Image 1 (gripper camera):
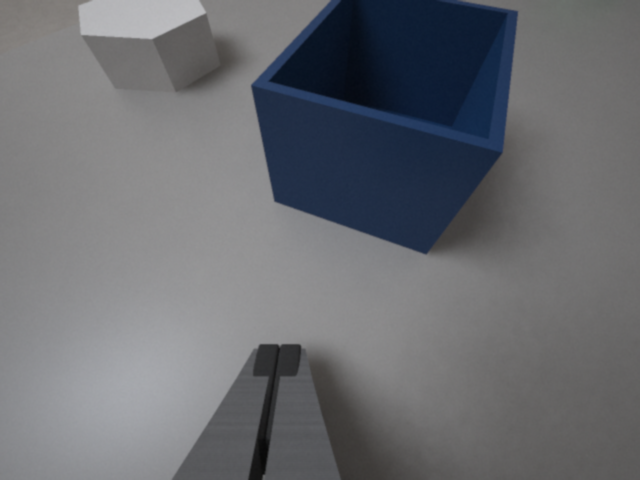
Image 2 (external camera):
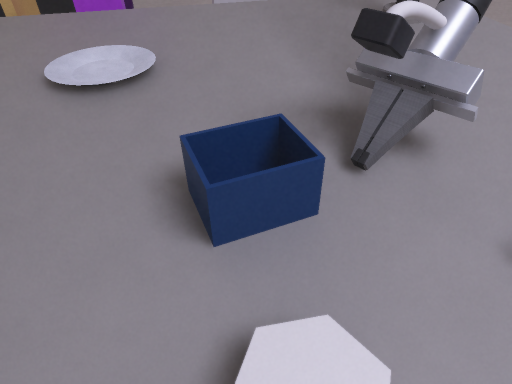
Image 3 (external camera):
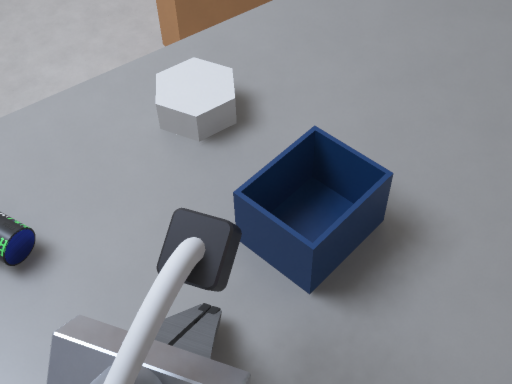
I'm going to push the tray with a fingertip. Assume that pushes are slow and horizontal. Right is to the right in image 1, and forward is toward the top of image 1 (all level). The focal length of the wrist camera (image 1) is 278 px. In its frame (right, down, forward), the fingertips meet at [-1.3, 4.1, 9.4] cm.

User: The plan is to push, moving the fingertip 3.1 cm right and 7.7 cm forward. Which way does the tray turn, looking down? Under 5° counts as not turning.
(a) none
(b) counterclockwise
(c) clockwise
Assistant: a

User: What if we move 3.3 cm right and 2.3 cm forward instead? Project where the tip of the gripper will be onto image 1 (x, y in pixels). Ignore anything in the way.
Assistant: [372, 295]
